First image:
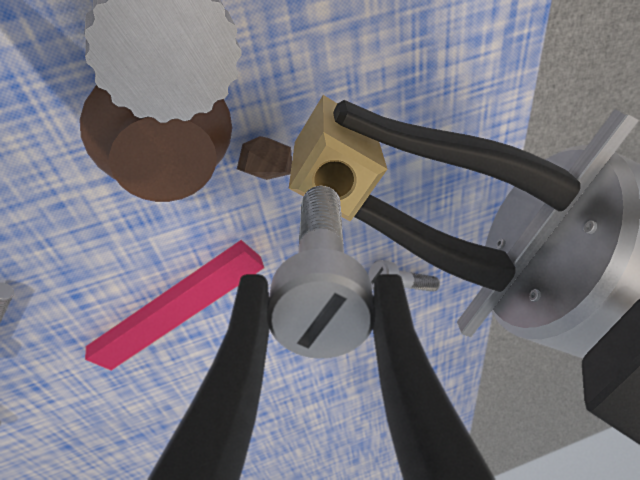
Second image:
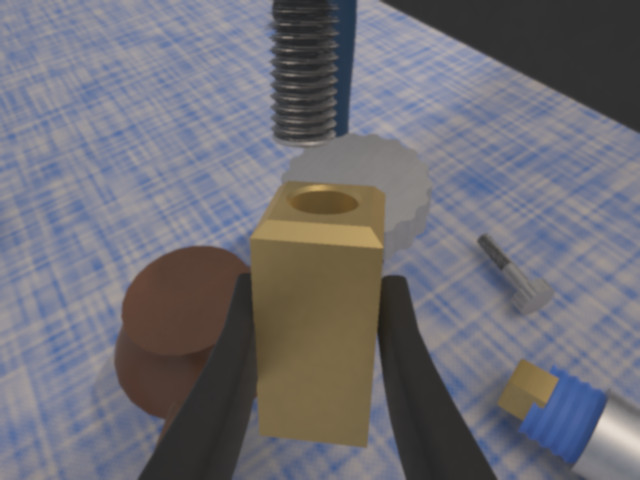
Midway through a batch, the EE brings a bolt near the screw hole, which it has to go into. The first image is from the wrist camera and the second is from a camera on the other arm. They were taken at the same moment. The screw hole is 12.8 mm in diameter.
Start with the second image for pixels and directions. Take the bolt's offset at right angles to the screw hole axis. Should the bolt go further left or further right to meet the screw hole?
right
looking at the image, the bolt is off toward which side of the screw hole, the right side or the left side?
the left side
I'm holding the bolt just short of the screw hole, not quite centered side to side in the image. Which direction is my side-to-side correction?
Rightward.
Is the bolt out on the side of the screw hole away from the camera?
Yes
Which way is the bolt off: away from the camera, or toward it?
away
